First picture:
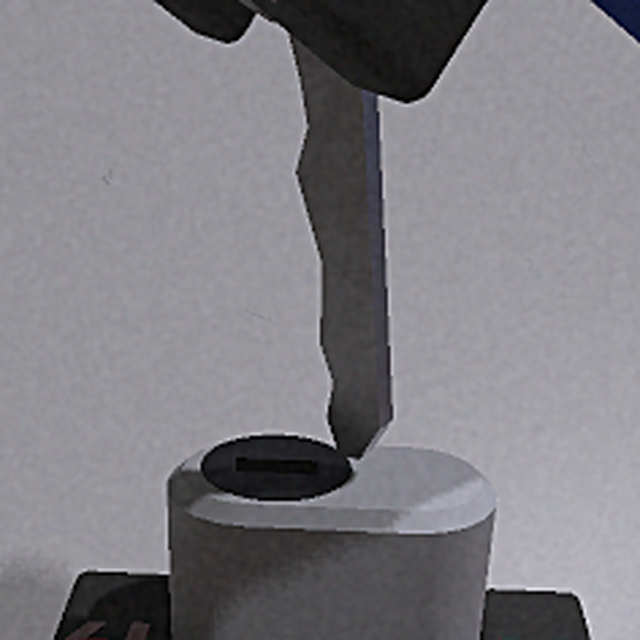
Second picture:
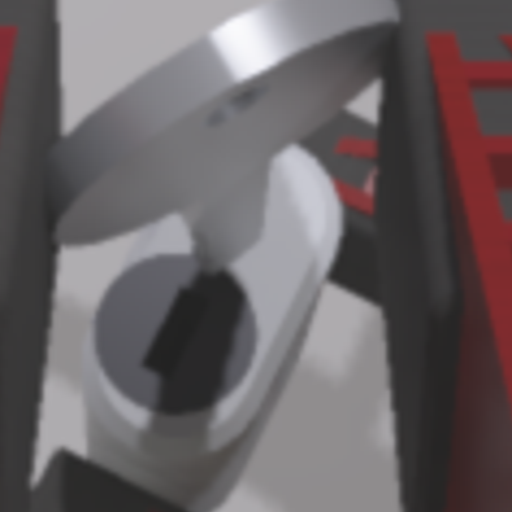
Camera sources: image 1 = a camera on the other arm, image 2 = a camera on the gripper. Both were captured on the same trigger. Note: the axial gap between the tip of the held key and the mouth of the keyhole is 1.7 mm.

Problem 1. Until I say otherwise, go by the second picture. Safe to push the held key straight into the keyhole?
Not yet. Tilt the held key's rear end 6.1° to the far side, pivoting on its tip. Turn it 33.1° counterclockwise, as seen from its rear end. Move the held key 2.5 mm left and 5.8 mm to the near side. Then push it straight in.

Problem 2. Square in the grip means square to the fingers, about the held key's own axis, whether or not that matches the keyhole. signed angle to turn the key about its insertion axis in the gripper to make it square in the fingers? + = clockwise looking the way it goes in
+31.0°

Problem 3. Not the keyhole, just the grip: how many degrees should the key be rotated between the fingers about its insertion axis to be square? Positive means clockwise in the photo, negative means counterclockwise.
31.0°
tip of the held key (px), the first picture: (355, 452)
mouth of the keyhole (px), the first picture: (276, 466)
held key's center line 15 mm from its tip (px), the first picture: (343, 263)
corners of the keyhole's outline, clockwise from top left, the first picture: (235, 458), (319, 461), (318, 475), (233, 471)
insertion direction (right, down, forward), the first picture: [-0.02, 0.83, 0.56]
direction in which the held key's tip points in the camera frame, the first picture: [0.09, 0.83, 0.56]
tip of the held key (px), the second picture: (219, 255)
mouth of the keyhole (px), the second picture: (175, 332)
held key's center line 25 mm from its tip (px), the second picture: (220, 182)
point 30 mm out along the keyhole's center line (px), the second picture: (187, 208)
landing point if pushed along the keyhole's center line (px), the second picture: (218, 262)
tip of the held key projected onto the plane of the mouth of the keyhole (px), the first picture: (354, 472)

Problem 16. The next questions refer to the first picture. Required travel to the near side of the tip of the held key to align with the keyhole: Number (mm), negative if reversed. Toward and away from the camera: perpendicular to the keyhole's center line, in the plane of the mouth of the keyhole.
-0.5

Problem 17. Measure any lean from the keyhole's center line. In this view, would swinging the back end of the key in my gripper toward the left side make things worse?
Yes

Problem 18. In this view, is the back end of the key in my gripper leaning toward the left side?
Yes
